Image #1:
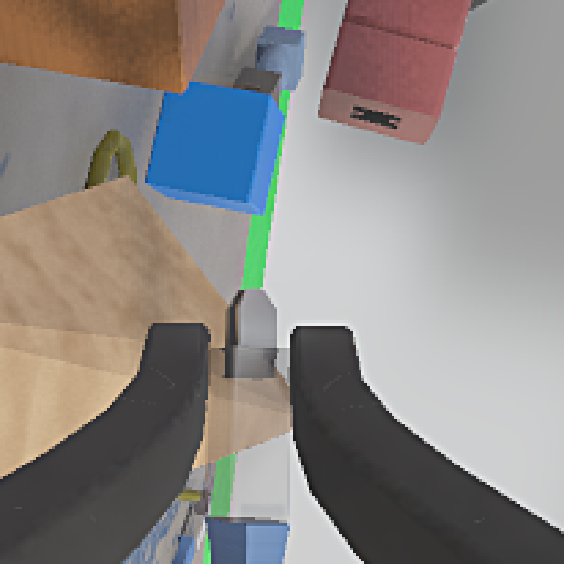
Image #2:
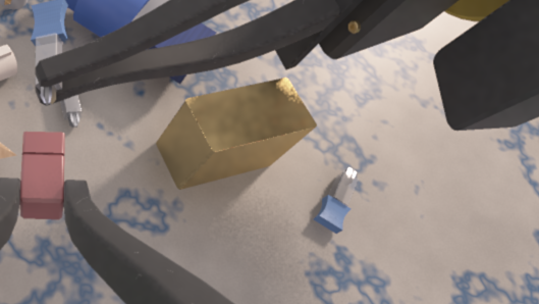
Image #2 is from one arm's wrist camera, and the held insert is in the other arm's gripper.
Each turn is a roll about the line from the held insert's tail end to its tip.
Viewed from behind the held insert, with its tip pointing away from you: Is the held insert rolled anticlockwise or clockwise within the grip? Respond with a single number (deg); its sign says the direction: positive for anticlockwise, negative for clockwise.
-22
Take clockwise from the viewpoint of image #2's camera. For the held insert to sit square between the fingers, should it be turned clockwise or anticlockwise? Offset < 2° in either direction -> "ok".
clockwise
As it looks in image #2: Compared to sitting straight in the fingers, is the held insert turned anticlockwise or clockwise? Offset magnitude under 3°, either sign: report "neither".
anticlockwise
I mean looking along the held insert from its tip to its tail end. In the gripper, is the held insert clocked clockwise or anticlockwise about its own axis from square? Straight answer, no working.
anticlockwise
